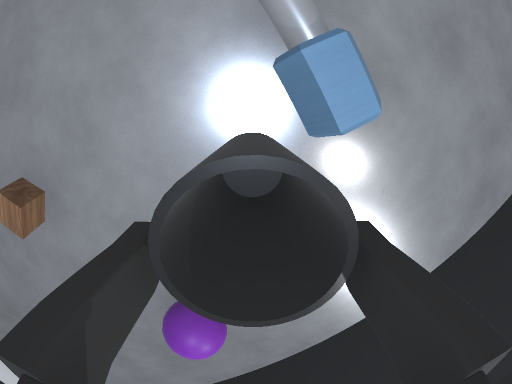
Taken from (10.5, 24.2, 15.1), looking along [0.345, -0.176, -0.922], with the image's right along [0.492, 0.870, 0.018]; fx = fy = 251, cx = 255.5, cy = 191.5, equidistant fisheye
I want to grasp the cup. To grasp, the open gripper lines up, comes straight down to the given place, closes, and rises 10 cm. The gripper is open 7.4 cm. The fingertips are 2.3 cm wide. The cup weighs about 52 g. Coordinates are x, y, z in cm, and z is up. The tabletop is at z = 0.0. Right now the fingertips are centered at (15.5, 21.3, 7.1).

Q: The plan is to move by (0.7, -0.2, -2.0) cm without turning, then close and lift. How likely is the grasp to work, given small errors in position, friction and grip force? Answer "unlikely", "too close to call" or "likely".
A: likely

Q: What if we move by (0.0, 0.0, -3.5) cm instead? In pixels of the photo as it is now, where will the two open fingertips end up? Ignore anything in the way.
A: (181, 207) and (321, 207)

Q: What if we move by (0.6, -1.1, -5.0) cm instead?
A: (179, 213) and (302, 213)
